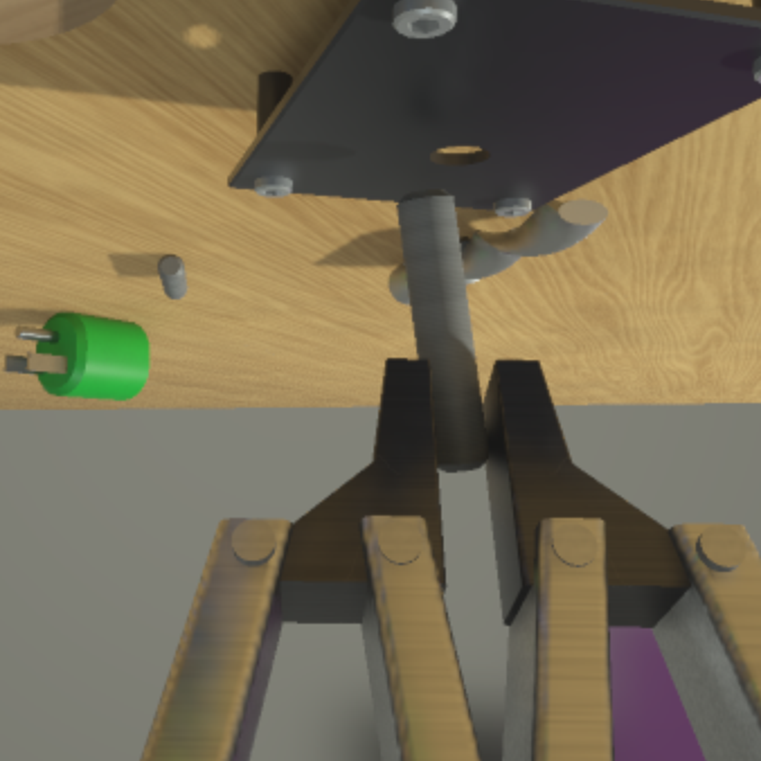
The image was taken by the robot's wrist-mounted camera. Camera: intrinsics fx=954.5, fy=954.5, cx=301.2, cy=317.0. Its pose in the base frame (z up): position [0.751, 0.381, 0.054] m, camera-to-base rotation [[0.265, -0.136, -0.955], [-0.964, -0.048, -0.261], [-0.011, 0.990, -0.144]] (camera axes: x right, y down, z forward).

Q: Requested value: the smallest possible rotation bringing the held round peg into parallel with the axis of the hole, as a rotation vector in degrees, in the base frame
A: [-10, 4, 0]
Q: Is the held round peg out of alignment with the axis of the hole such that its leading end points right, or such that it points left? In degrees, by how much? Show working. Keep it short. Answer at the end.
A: Leading end at [423, 192]
30 mm back along its center line: [456, 428]
If it were straight, that would be at [425, 431]
The difference has a component of 31.1 px right
At about 8.16 px/mm, that's 31.1 / 8.16 = 3.8 mm
Its tail end leans asin(3.8 / 30) = 7° that way, so its leading end points left
=> 7° left
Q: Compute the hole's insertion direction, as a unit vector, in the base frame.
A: [0.00, 0.00, -1.00]
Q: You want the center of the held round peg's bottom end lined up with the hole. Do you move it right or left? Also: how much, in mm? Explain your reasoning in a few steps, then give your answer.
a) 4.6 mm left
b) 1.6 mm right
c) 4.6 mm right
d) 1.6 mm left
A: Leading end at [423, 192], hole at [459, 156]
Gap along the axis ≈ 5.2 mm
Pushed straight in, it lands at [423, 153]
Its miss has a component of 36.1 px left
Scale that way ≈ 7.91 px/mm
Offset = 36.1 / 7.91 = 4.6 mm
=> c
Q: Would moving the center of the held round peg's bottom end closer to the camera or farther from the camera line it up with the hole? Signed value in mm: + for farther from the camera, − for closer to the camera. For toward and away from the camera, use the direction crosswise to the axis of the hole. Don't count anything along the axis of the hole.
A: 1.8
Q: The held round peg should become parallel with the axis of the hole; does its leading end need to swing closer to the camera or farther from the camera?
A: Farther
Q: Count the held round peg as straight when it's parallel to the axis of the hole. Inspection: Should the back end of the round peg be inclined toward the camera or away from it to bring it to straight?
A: The back end should be inclined 8° toward the camera.
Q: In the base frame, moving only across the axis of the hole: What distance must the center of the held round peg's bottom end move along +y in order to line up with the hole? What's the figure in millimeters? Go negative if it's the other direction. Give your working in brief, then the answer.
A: Move right ≈ 4.6 mm, along [0.40, -0.92, 0.00]
Move farther from the camera ≈ 1.8 mm, along [-0.92, -0.40, 0.00]
y: 4.6 × -0.92 + 1.8 × -0.4 = -5.0 mm
=> -5.0
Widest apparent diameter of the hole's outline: 62 px
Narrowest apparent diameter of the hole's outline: 19 px
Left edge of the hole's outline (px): [428, 157]
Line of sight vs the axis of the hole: 72°
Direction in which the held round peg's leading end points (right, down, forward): [-0.13, -0.99, 0.03]
